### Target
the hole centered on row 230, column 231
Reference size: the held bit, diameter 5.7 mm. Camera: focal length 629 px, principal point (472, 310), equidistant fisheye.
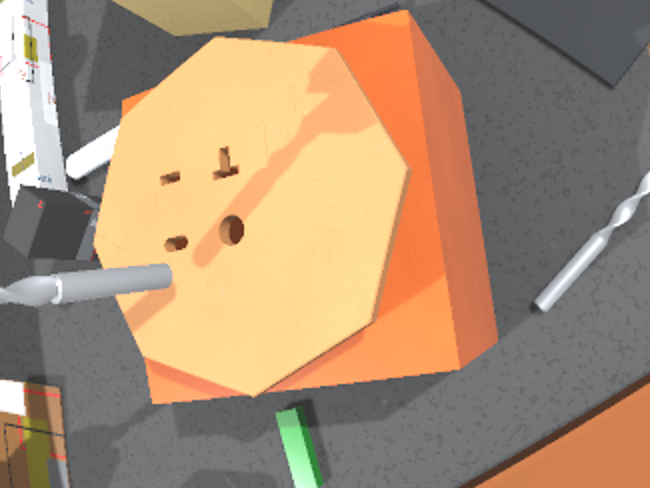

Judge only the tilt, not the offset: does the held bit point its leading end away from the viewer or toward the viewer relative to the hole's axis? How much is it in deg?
9° toward
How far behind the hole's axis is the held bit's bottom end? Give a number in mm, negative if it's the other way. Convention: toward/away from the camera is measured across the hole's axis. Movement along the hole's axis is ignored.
12.2
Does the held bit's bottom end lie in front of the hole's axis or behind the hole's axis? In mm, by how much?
12.2 mm behind
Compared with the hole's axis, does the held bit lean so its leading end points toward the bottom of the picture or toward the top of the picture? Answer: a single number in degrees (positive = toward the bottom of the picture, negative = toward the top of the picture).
-6
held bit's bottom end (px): (166, 275)
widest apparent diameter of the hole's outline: 31 px
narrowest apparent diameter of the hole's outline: 25 px
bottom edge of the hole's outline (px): (230, 245)
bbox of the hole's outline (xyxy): [218, 215, 244, 245]
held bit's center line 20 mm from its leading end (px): (97, 283)
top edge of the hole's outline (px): (232, 215)
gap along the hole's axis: 7.4 mm
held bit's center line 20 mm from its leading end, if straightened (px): (107, 275)
